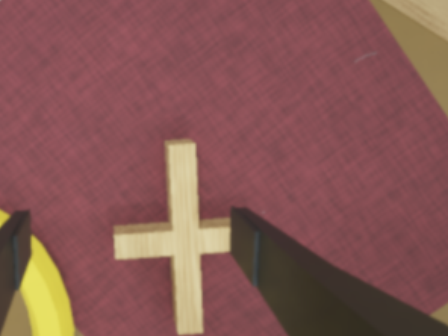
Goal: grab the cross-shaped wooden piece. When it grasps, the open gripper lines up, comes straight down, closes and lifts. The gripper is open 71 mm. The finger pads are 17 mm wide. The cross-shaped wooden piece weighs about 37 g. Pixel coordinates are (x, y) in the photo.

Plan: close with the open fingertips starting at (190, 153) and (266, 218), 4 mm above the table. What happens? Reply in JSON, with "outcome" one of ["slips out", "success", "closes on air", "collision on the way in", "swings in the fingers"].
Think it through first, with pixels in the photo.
Way in: a finger hits the cross-shaped wooden piece at (195, 155).
Answer: {"outcome": "collision on the way in"}
